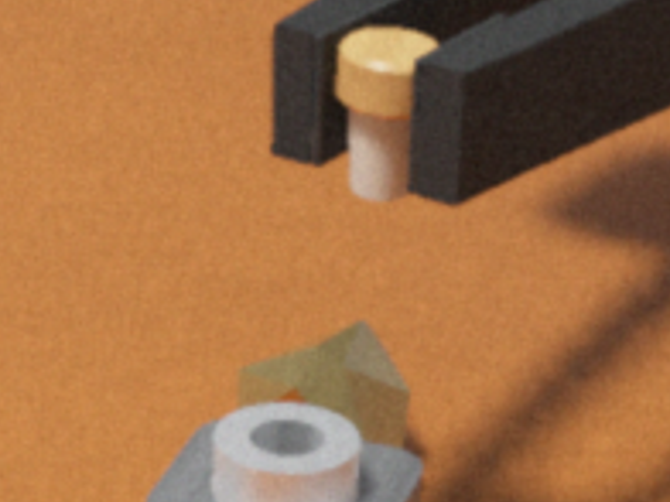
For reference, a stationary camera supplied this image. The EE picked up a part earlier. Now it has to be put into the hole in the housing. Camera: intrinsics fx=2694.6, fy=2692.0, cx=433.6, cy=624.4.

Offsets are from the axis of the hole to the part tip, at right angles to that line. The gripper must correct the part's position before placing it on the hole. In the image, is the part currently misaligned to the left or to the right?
To the right
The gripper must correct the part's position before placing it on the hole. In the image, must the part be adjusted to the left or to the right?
To the left
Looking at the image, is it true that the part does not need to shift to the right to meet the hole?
Yes
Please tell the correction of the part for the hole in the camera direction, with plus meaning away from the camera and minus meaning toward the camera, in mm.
-6.8 mm
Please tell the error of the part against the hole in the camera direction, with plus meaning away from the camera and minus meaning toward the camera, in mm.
+6.8 mm
